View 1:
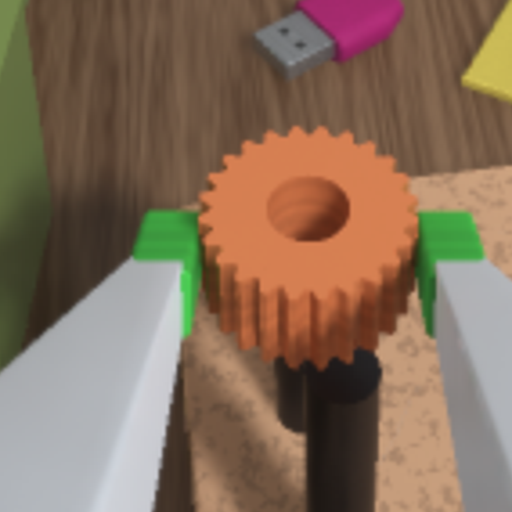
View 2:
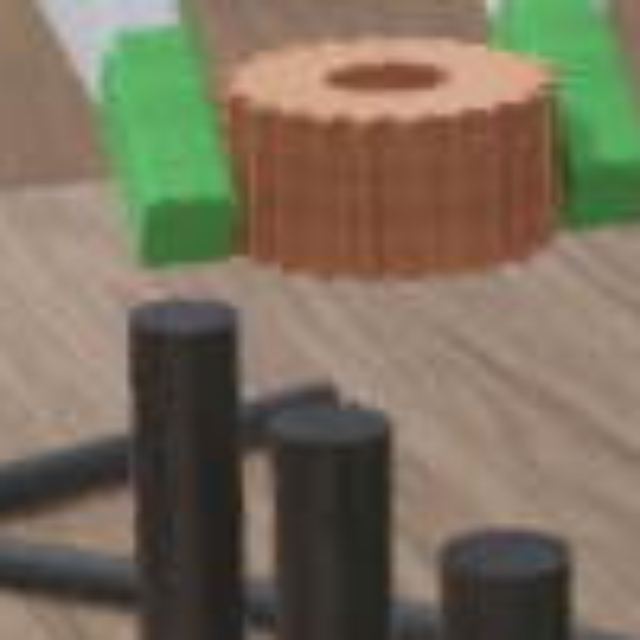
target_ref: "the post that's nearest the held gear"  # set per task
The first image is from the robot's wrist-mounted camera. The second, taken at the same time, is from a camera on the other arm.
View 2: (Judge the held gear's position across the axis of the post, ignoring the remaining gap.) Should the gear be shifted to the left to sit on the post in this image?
Yes
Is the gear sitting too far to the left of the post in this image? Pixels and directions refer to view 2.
No
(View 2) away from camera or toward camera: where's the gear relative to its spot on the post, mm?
toward camera, 0.9 mm
